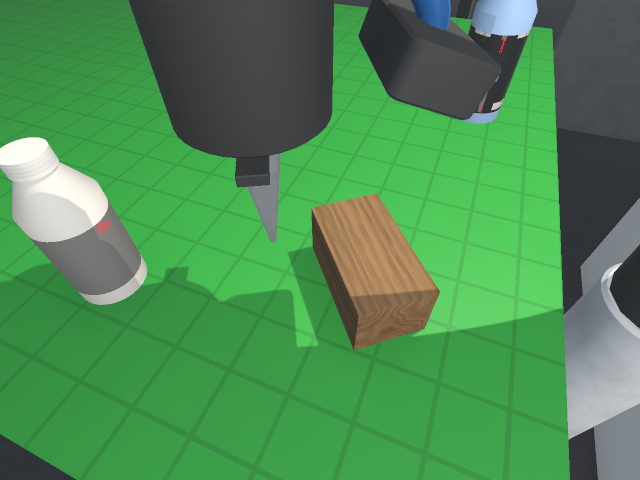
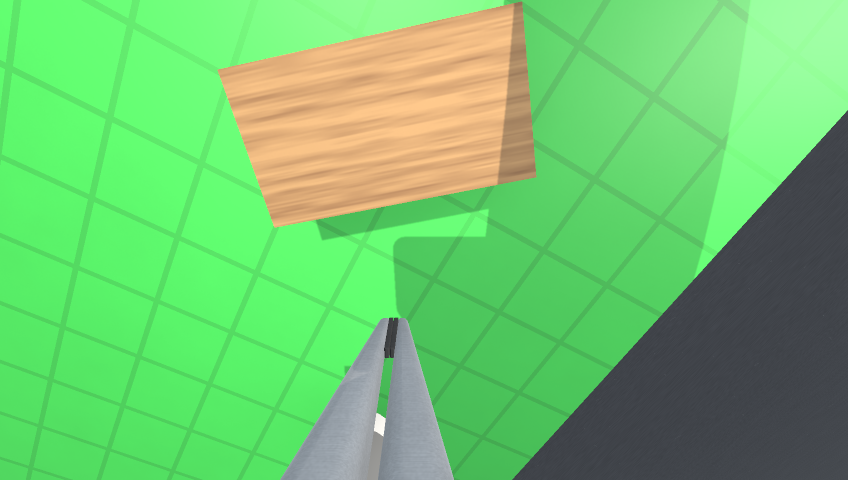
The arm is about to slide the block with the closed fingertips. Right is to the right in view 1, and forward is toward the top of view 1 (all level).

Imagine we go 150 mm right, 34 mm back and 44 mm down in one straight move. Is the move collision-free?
No
